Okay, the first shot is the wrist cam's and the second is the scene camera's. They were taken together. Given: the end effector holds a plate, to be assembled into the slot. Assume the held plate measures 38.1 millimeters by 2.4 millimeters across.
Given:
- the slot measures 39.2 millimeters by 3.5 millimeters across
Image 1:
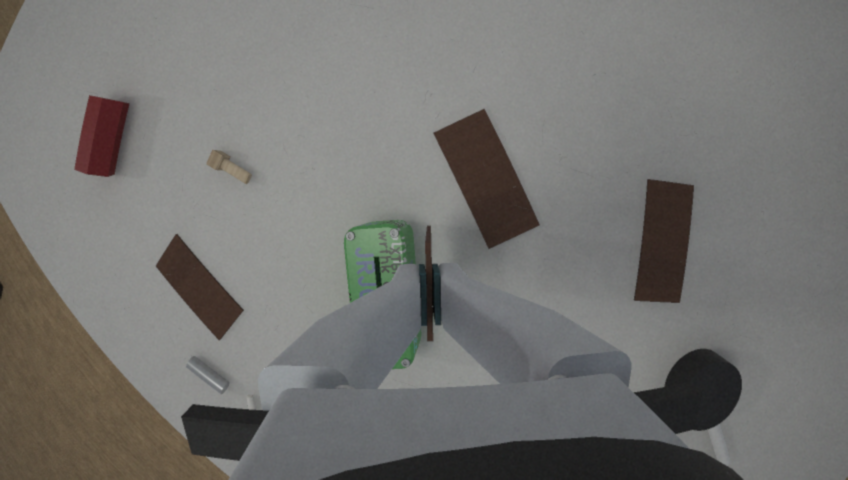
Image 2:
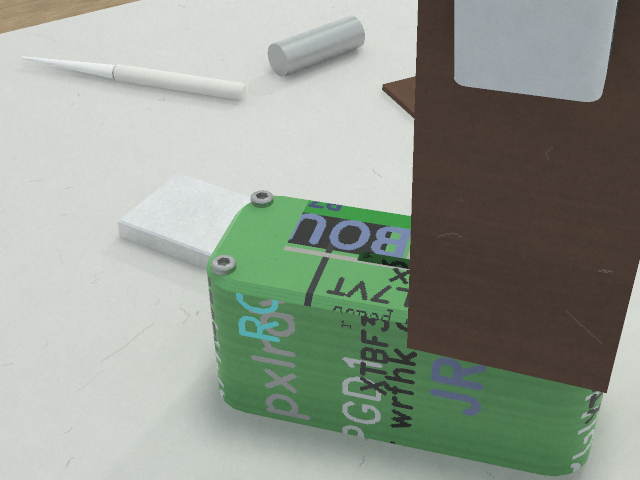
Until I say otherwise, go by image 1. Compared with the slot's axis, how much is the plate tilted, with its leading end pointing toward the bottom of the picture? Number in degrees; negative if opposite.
0

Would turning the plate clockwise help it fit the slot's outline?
No.

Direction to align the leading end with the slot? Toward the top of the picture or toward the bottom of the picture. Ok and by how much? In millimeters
19.6 mm down

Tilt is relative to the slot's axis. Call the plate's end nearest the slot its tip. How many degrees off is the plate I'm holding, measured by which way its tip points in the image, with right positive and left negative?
-5°

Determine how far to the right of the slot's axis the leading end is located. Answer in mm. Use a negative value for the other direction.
30.7

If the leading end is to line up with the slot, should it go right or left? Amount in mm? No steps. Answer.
30.7 mm left

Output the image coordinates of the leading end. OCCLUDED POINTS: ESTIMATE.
(429, 258)

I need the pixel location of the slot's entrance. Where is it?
(379, 288)

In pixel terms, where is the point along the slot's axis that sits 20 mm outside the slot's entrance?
(371, 296)

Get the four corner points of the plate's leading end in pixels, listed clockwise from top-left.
(426, 225), (431, 225), (432, 291), (428, 291)

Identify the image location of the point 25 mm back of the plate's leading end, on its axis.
(429, 266)

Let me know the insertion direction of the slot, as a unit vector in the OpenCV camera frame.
[0.11, -0.11, 0.99]

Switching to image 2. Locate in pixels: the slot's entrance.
(444, 270)

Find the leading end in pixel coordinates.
(505, 366)

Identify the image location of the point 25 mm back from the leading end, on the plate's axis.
(517, 272)

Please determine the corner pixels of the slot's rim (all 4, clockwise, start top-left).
(360, 251), (533, 280), (532, 289), (356, 260)

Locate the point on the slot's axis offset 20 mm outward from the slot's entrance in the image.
(450, 196)

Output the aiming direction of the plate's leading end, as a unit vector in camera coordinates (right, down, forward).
[0.04, 0.74, 0.67]

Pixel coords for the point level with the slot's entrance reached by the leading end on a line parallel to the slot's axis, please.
(502, 385)

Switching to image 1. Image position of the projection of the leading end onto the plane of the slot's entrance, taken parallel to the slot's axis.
(430, 257)

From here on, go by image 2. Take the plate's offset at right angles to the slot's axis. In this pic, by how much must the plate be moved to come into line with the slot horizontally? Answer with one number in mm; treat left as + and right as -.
+14.4 mm

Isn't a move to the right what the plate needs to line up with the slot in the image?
No
